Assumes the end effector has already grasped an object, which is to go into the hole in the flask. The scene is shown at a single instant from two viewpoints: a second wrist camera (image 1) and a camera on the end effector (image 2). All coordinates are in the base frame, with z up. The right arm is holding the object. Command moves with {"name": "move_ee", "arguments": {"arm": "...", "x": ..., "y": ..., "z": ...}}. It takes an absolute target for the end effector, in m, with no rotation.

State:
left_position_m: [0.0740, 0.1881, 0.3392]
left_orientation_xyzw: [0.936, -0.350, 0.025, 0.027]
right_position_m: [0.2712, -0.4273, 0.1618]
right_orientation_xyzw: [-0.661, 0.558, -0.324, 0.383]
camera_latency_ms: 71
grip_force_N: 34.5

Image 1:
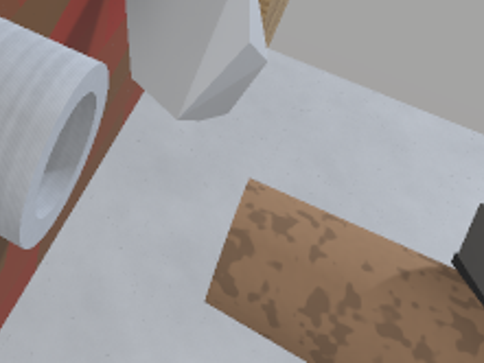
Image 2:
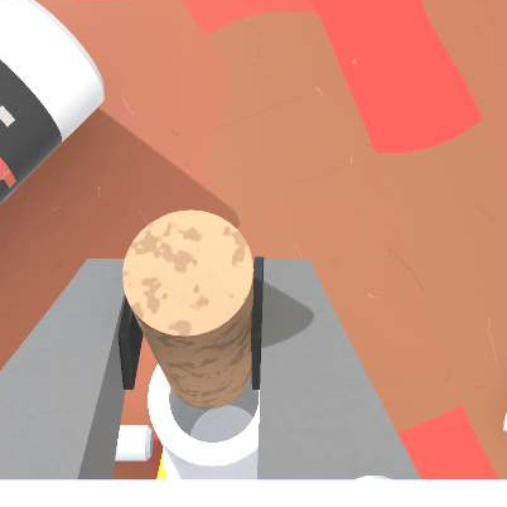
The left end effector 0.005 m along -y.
{"name": "move_ee", "arguments": {"arm": "left", "x": 0.0740, "y": 0.1831, "z": 0.3392}}
